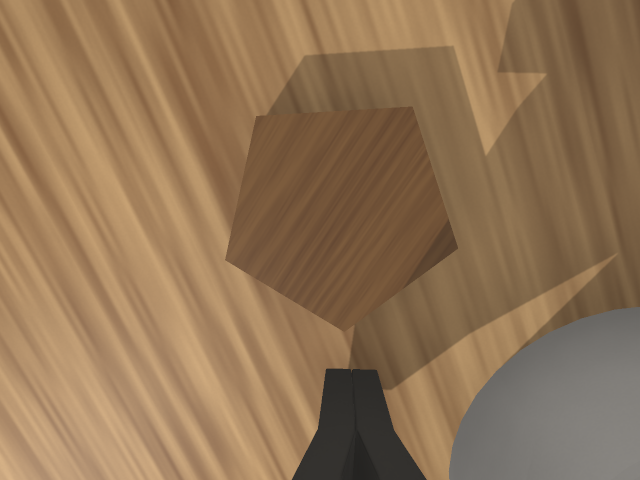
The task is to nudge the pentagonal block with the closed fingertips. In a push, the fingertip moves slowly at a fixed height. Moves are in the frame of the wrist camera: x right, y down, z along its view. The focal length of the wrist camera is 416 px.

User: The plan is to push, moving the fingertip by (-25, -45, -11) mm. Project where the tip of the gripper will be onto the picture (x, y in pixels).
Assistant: (273, 269)

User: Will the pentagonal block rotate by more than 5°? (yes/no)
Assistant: yes

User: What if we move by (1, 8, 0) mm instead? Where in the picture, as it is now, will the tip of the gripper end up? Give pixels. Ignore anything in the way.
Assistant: (352, 420)
